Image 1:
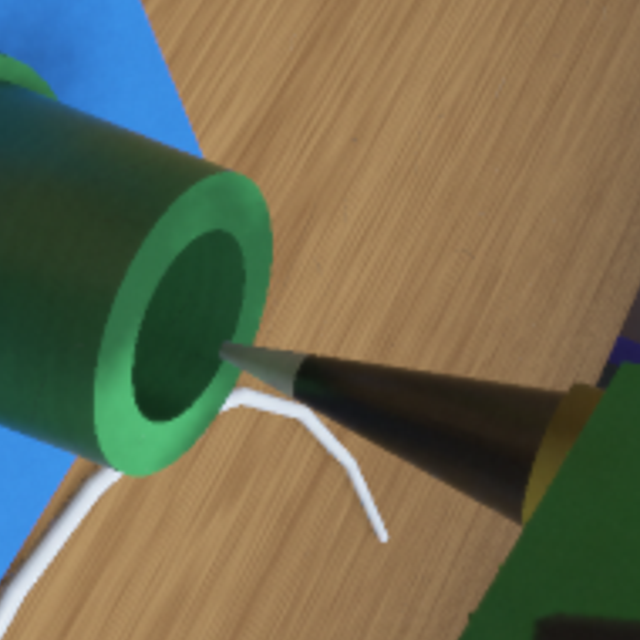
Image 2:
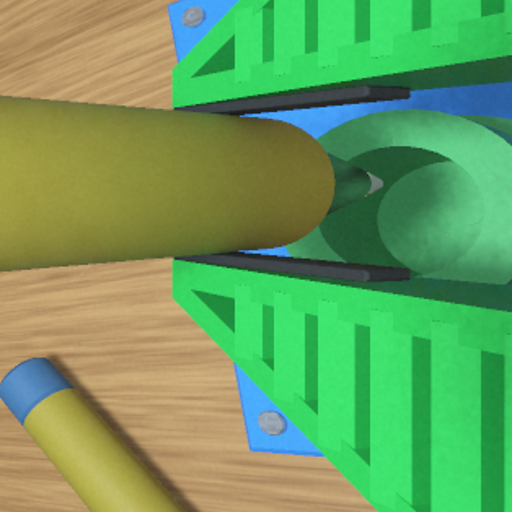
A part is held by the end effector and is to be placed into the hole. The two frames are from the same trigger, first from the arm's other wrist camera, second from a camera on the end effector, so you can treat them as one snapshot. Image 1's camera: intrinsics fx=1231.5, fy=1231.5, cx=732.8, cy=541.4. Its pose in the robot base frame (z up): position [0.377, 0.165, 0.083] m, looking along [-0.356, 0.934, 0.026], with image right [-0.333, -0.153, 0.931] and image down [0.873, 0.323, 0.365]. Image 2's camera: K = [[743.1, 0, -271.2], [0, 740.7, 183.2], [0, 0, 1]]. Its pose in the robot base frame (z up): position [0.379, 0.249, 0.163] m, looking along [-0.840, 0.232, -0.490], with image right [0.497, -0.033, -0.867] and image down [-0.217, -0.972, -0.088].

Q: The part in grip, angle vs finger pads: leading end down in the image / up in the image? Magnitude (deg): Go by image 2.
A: 0.0 degrees
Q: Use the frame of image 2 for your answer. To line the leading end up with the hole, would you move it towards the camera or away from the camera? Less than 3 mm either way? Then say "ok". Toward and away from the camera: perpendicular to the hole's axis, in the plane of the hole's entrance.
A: ok
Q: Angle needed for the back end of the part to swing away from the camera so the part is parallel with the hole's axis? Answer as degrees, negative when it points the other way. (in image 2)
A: 1.3
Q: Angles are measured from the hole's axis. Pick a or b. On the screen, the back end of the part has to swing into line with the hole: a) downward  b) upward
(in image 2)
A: b
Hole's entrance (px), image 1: (192, 327)
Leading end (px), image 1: (224, 350)
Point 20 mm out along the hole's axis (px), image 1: (407, 412)
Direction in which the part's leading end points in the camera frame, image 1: [-0.95, -0.32, 0.05]
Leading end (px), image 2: (376, 183)
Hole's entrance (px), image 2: (394, 211)
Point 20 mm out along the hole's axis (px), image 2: (324, 199)
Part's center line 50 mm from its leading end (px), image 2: (164, 183)
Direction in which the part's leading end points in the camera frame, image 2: [0.87, 0.00, 0.50]
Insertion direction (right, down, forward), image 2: [0.87, 0.09, 0.49]
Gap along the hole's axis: 0.002 m
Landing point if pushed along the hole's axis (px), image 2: (382, 184)
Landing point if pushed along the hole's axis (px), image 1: (206, 343)
